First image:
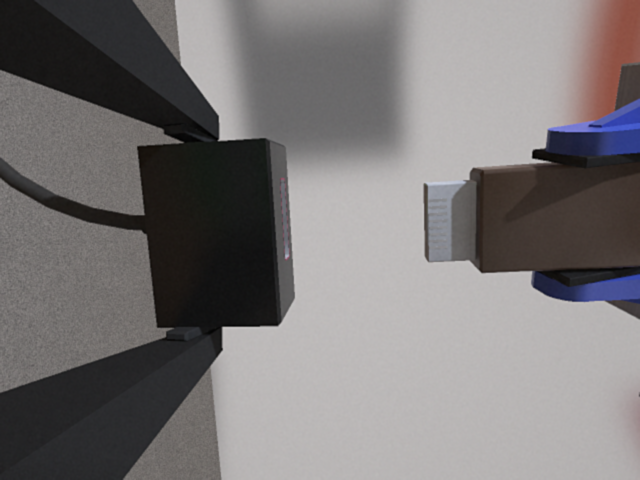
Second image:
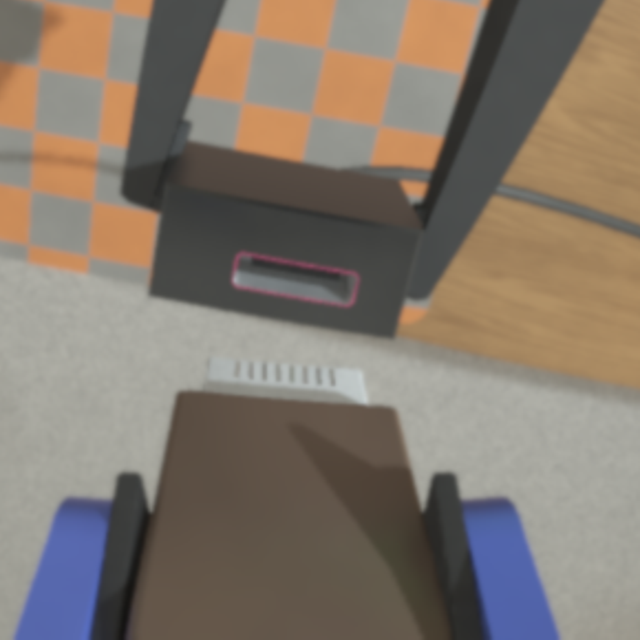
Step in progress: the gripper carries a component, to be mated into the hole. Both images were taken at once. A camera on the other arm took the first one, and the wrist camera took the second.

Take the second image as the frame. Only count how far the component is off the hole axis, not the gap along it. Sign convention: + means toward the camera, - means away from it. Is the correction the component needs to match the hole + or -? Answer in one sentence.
The correction is -.
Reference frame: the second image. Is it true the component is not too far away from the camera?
Yes
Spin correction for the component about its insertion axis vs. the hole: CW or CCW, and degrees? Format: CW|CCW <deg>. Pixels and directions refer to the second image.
CW 5
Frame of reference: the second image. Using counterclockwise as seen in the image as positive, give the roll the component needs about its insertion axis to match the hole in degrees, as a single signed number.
-5
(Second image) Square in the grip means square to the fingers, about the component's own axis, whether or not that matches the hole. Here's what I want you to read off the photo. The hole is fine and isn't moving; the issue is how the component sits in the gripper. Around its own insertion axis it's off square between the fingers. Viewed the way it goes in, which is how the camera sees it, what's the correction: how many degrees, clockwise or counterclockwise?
6 degrees counterclockwise
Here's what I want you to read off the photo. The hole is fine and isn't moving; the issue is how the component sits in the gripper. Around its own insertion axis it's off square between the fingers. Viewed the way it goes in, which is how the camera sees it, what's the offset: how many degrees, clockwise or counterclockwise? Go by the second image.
6 degrees clockwise
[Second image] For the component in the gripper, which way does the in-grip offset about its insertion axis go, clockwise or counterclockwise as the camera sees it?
clockwise
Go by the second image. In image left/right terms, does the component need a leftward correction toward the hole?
No
